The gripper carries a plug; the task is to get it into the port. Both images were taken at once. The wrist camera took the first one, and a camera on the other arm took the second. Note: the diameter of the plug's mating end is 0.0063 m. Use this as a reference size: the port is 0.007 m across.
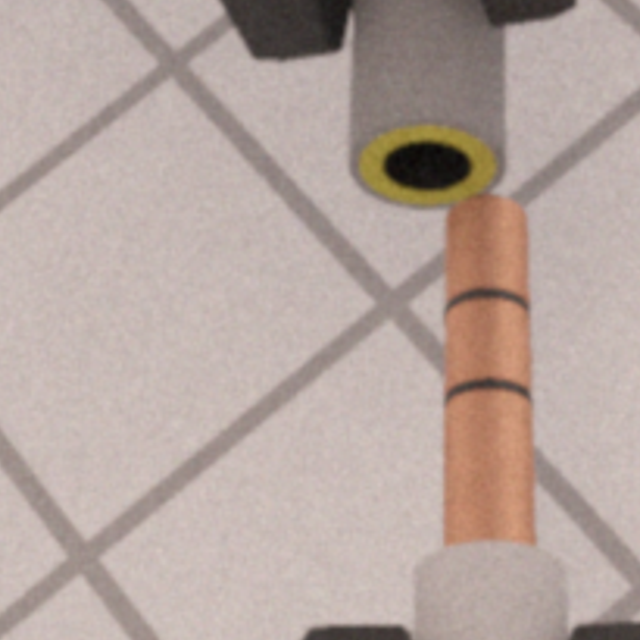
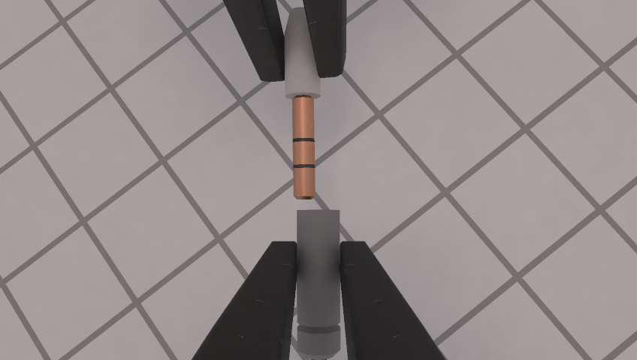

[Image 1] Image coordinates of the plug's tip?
[486, 210]
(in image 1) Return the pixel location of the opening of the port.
[427, 166]
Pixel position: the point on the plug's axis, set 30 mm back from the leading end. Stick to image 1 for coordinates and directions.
[490, 573]
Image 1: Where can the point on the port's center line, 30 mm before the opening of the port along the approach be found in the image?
[423, 531]
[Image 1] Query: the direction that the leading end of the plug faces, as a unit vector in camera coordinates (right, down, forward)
[-0.01, -0.86, 0.51]
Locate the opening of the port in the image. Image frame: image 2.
[318, 210]
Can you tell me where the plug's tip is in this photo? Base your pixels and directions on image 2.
[304, 199]
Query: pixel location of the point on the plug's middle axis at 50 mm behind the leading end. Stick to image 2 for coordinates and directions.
[301, 28]
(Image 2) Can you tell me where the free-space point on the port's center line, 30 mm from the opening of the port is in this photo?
[317, 105]
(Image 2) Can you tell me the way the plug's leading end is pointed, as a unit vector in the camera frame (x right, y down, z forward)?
[0.02, 1.00, -0.02]
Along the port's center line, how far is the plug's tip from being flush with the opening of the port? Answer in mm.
3.1 mm
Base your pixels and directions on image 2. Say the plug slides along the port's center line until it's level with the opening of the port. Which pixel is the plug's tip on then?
[304, 210]
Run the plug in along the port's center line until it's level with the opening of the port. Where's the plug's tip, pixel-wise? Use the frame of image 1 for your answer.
[485, 177]
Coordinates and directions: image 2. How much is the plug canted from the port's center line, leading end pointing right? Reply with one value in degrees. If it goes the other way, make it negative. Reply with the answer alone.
1
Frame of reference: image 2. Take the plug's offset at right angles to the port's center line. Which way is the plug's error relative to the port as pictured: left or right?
Left
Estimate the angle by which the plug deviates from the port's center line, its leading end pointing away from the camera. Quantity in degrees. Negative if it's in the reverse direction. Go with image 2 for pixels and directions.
2
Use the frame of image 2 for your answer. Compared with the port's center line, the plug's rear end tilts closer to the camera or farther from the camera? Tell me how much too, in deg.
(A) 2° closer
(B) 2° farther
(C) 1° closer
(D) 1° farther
A
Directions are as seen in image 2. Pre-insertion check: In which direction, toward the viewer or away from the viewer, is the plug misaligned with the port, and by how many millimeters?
Away from the viewer, 2.5 mm
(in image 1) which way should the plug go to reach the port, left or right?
left
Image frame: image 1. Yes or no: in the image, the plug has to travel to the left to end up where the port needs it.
Yes
